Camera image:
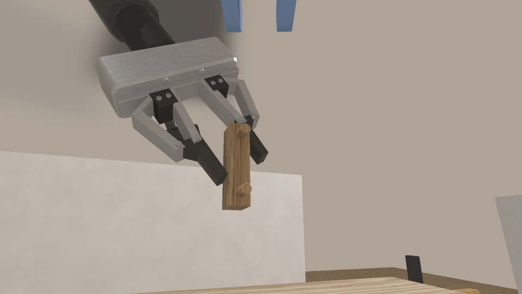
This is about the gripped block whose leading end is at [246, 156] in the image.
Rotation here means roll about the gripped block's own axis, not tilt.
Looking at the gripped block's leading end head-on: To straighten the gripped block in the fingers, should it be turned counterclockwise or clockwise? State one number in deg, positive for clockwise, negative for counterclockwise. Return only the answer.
-31

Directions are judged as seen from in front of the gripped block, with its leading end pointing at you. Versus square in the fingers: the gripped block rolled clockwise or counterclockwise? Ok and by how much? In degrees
Clockwise, 31 deg

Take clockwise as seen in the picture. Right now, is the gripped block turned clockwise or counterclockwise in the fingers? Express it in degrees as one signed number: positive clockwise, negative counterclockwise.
31

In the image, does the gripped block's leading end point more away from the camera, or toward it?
Toward

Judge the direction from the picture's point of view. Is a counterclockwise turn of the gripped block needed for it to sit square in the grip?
Yes
